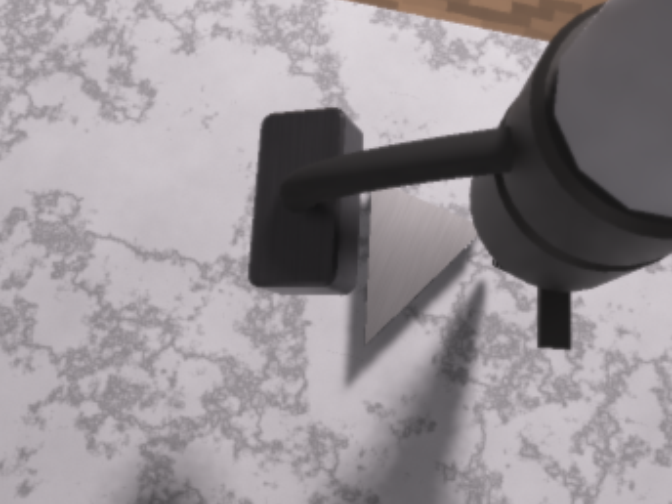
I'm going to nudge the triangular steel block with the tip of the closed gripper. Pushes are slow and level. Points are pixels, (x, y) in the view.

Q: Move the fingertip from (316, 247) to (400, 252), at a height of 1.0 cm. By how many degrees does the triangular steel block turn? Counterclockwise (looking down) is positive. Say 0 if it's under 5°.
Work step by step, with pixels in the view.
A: In the view, it goes mostly right.
The center of mass is at (406, 252).
The push's line passes through the center of mass.
Pushing right, through the center of mass, slides it with almost no turn.
Answer: 0
